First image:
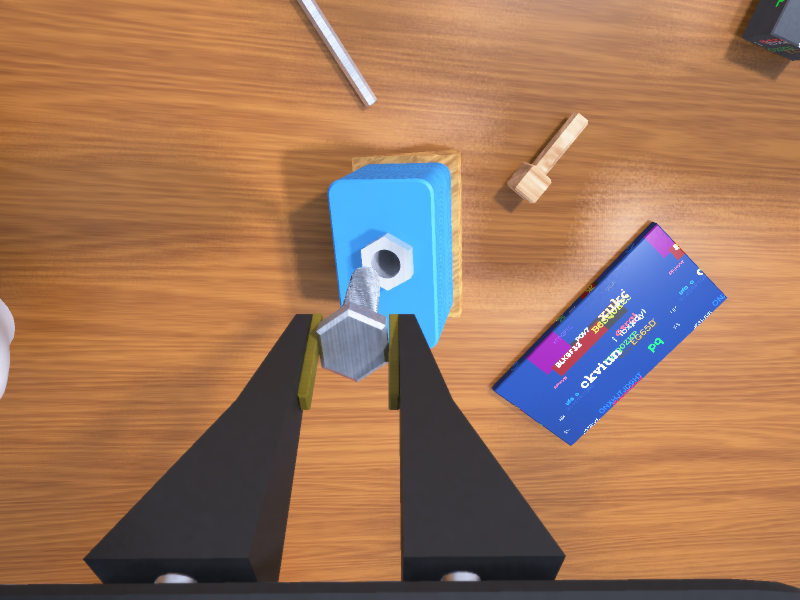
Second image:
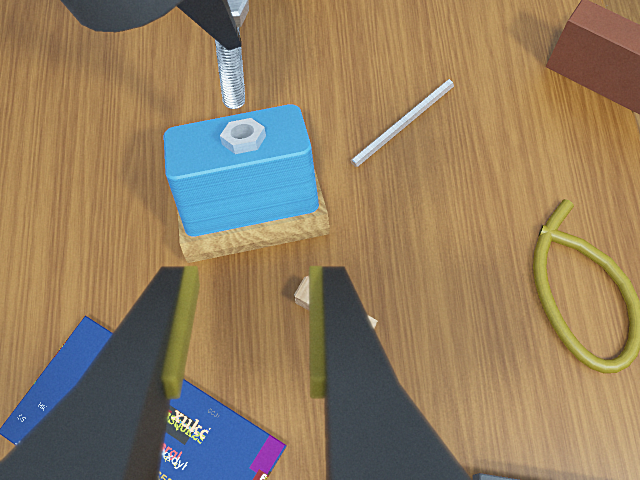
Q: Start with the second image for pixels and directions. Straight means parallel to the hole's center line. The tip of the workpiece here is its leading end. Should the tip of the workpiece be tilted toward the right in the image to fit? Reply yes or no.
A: yes

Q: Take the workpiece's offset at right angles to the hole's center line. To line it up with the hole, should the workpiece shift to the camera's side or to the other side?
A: the camera's side

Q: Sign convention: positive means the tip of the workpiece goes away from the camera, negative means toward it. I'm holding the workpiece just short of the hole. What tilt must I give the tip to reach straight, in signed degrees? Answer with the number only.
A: -16

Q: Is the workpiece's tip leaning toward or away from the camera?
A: It's leaning away from the camera.
